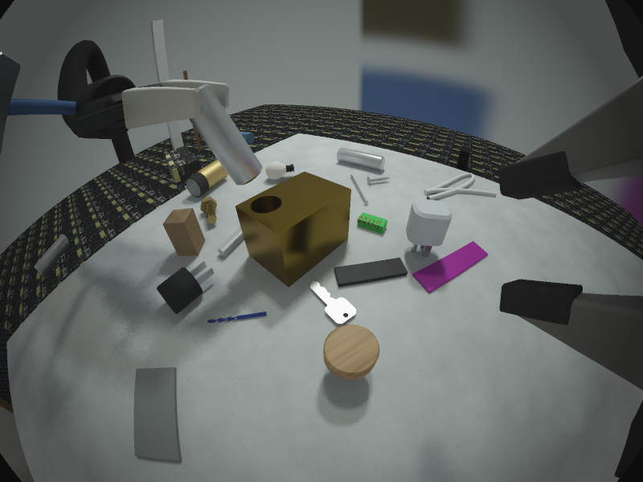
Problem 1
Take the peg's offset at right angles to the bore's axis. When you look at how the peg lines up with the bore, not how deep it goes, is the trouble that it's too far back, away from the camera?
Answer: Yes
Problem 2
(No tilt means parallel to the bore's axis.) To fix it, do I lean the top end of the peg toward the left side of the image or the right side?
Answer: Right side
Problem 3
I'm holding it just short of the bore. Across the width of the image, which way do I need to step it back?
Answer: To the right.
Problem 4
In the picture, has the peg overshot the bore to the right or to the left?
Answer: It has overshot to the left.
